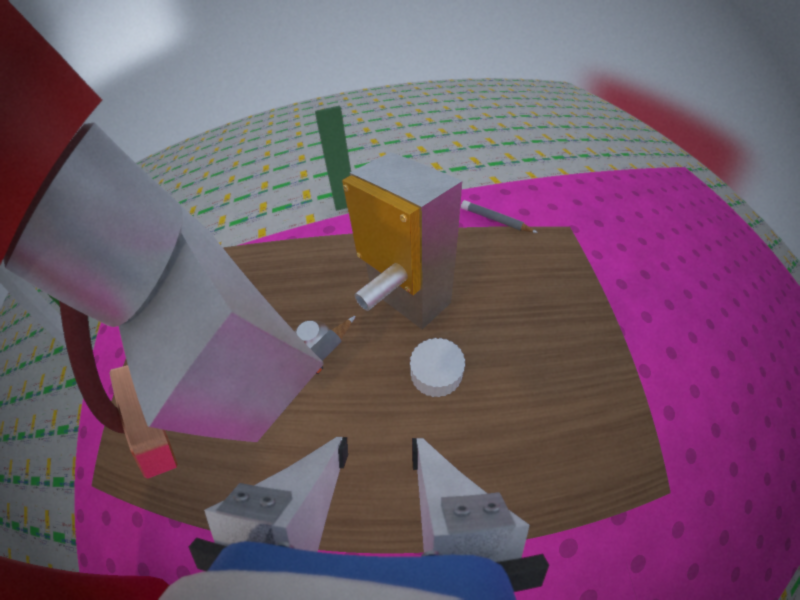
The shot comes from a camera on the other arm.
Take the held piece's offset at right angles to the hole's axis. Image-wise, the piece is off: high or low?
Low
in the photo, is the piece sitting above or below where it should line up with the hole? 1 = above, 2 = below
2
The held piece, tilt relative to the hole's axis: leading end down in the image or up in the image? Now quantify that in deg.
Up, 5.4°
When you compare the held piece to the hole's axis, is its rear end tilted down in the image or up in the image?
Down
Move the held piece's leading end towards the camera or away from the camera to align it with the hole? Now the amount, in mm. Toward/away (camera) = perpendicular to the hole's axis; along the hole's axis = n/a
Hard to tell from this view: probably between 15.0 mm towards and 4.0 mm towards. I'd look again from closer, or from another side.
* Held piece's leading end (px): (354, 316)
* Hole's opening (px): (361, 302)
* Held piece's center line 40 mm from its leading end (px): (320, 350)
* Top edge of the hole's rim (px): (356, 295)
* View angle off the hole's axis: 71.1°
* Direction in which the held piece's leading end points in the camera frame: [0.61, -0.64, 0.46]
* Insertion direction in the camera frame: [0.70, -0.59, 0.41]
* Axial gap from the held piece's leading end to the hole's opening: 10.0 mm
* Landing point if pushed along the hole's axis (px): (363, 309)
